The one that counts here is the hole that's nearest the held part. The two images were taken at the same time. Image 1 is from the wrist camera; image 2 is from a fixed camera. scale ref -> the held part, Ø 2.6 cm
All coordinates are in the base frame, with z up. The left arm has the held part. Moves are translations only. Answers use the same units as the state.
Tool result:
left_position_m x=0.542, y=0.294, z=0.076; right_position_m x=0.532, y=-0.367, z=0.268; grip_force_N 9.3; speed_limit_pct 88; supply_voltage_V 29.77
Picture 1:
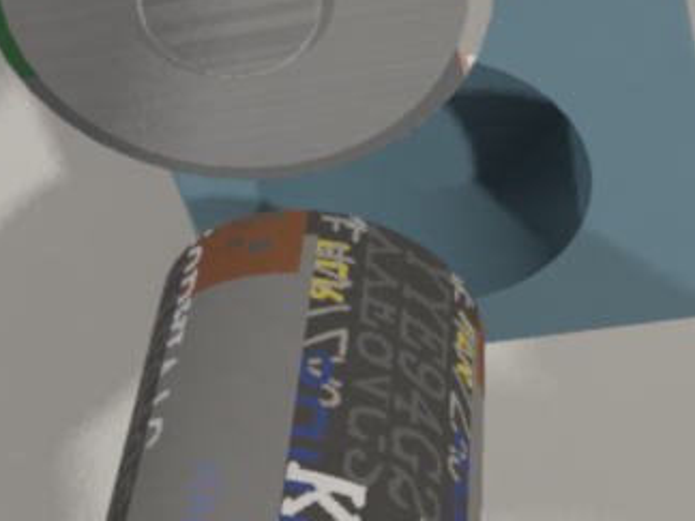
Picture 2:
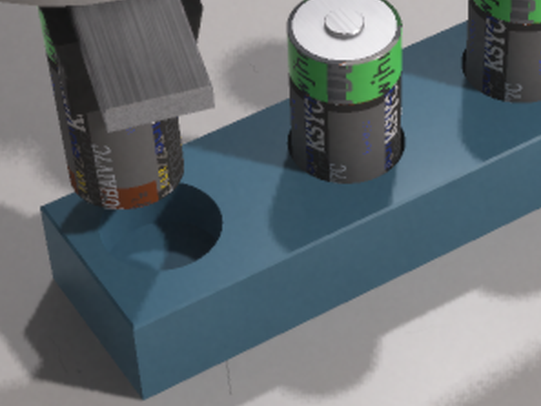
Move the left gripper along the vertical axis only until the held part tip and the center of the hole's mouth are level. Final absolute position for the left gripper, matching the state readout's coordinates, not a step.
x=0.542, y=0.294, z=0.065
